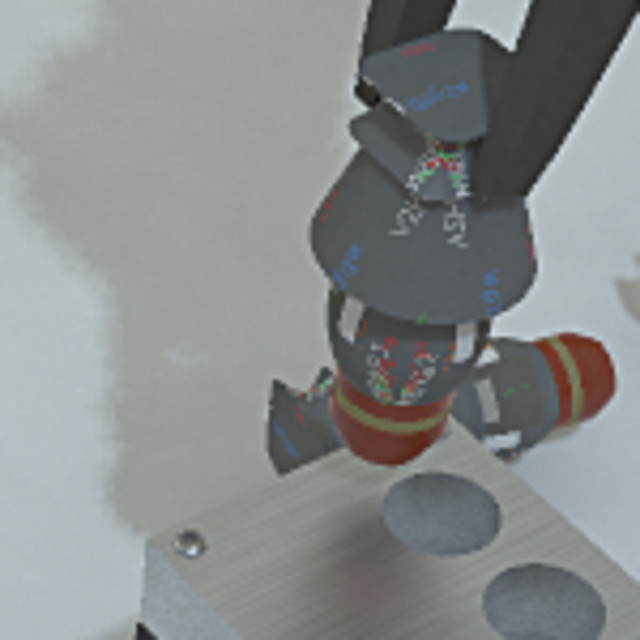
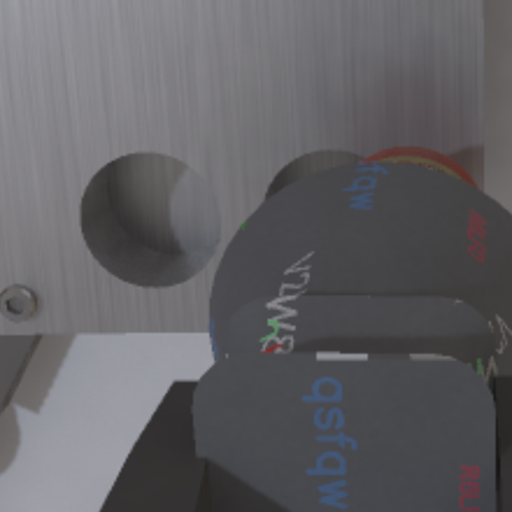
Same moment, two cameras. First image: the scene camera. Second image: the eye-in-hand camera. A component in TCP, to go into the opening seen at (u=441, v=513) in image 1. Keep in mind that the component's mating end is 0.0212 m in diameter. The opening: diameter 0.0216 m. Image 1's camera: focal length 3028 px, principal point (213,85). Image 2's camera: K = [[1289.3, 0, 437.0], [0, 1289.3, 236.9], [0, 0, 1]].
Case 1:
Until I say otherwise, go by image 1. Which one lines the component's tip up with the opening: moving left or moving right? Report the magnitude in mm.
Right, 12 mm

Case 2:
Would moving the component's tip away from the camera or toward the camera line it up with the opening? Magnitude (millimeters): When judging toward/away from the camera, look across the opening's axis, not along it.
Toward, 5 mm

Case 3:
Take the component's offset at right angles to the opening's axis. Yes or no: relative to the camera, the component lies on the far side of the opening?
Yes

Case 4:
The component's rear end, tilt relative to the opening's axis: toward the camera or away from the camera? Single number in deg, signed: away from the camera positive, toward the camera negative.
0

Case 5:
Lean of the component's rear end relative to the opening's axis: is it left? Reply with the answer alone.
No

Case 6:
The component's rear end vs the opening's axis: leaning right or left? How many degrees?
Right, 4°
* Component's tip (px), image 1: (382,436)
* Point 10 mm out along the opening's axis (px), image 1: (447,472)
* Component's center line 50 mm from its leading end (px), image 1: (429,219)
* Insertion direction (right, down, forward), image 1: [-0.06, 0.81, 0.58]
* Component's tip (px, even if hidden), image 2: (412,206)
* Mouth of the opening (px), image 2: (332,218)
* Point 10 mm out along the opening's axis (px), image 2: (326,238)
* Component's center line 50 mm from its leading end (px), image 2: (379,356)
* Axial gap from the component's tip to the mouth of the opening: 11 mm
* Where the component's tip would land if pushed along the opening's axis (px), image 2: (414,186)
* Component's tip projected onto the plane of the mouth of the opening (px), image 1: (376,482)
